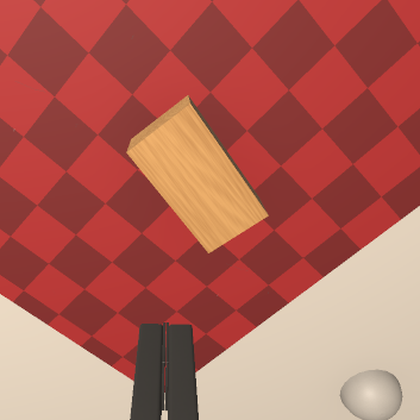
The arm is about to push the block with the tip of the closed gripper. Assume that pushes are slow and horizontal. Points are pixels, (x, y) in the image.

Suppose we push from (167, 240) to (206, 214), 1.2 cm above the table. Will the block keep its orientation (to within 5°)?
No.
